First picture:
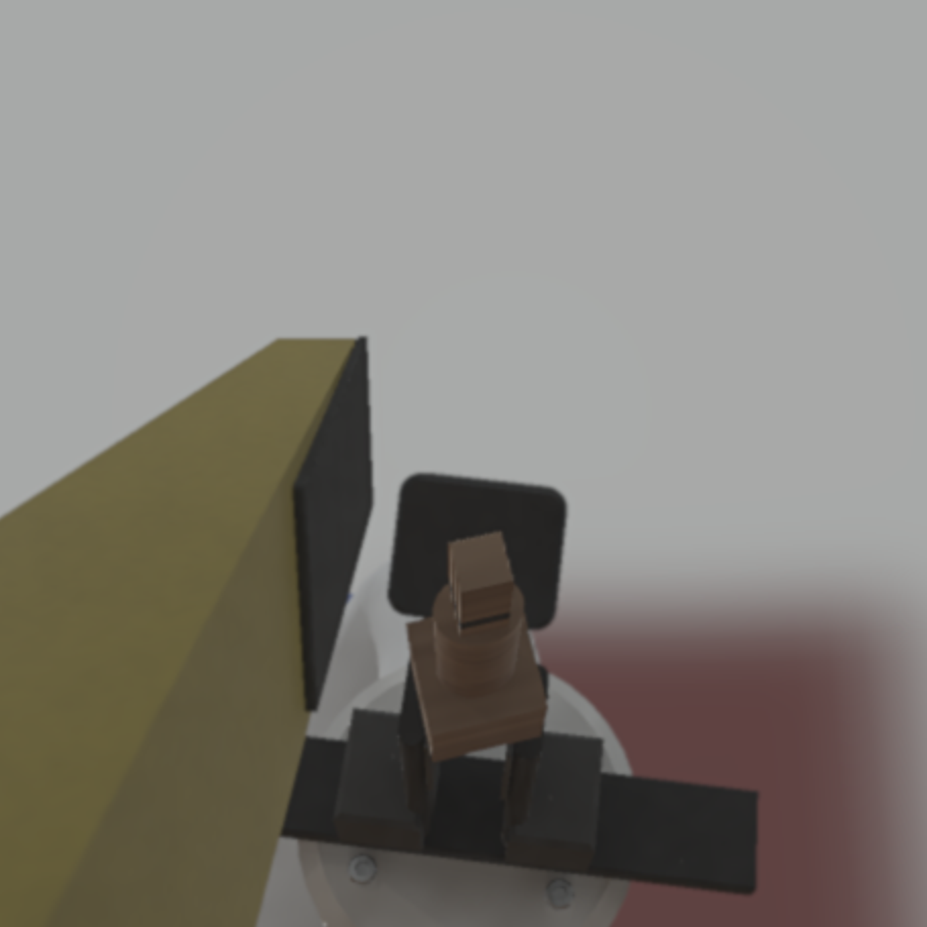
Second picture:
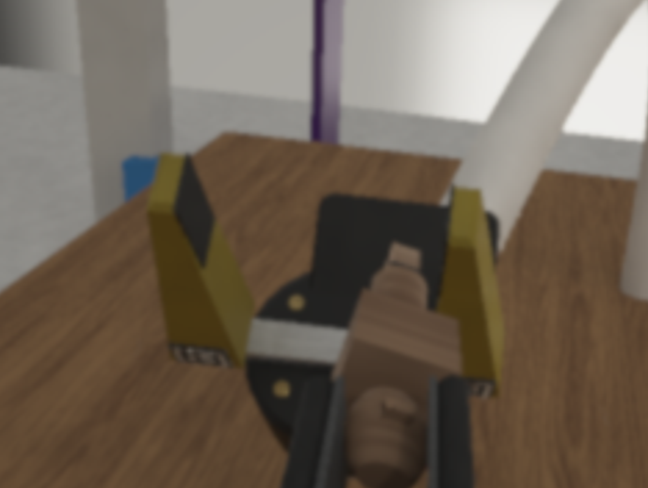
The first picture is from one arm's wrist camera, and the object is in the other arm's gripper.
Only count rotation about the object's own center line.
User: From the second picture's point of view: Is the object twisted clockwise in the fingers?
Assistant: Yes
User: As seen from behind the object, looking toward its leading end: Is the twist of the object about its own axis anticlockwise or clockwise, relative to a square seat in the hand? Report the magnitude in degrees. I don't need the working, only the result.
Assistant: Clockwise, 21°
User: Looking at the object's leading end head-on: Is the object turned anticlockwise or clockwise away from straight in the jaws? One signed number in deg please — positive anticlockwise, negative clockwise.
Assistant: 21
